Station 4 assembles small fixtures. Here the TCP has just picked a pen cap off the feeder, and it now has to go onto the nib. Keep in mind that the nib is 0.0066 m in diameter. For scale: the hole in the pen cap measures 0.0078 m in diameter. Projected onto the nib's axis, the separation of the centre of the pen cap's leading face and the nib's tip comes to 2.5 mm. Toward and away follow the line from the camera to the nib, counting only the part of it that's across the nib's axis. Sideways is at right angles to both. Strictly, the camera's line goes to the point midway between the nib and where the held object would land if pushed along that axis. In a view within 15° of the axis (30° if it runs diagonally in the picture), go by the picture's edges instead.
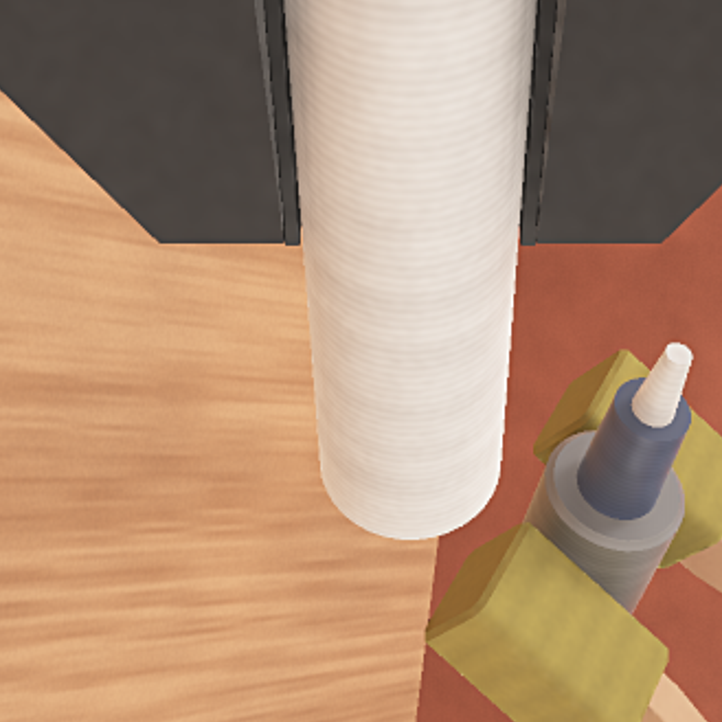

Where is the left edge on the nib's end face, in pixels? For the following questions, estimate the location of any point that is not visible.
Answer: (666, 348)

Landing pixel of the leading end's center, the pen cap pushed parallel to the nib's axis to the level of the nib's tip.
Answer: (403, 485)

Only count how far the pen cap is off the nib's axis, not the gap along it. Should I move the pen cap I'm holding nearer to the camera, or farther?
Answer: I should move it farther.

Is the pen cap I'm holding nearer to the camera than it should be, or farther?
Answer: It's nearer than it should be.

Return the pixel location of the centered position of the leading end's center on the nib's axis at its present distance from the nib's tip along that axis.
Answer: (689, 331)

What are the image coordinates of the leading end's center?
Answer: (410, 462)

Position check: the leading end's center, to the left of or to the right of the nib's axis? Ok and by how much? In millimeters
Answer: left, 14 mm

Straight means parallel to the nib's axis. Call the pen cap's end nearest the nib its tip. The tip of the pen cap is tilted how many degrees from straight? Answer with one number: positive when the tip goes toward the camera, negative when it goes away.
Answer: -7°

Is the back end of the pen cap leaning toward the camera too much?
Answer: Yes

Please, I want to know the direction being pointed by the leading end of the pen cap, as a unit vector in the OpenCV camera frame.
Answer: [0.00, 0.66, 0.75]

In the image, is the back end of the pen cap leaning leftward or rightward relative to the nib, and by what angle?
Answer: Leftward, 8°

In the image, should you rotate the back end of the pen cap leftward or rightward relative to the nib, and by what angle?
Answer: Rightward, 8°

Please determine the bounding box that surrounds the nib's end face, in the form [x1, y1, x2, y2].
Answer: [665, 343, 692, 364]

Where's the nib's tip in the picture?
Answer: (679, 353)
